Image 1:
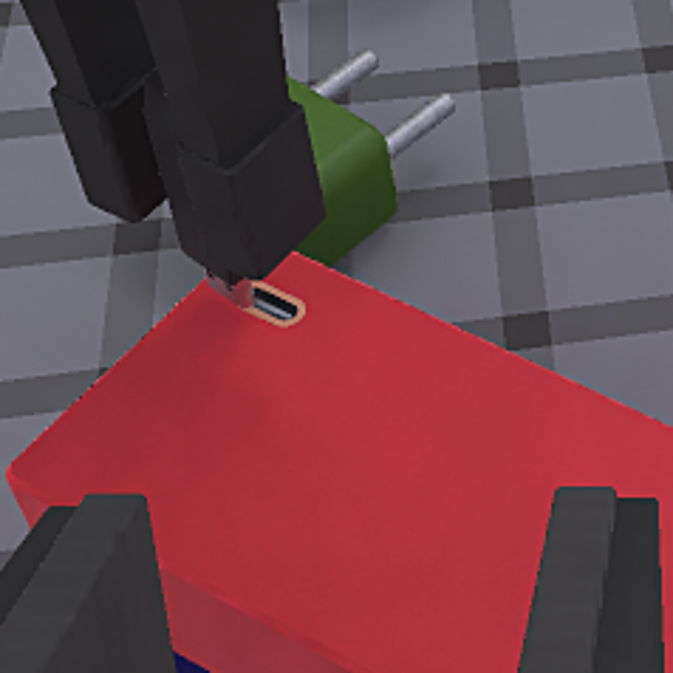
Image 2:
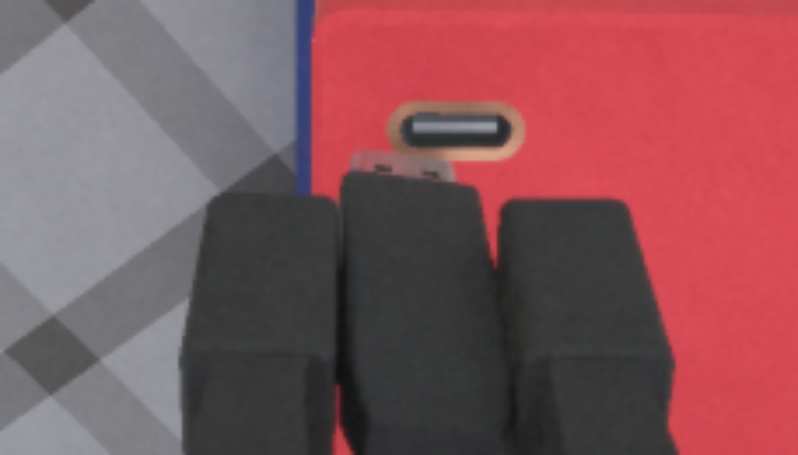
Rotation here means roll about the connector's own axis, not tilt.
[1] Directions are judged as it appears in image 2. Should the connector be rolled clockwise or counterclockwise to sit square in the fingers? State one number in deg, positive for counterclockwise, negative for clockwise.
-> 8
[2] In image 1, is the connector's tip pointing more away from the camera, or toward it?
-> away
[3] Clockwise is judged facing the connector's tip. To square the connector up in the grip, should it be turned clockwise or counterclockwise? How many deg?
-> 8 deg clockwise
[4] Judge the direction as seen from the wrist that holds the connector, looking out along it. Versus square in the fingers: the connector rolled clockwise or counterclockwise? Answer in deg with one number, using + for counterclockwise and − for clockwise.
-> -8
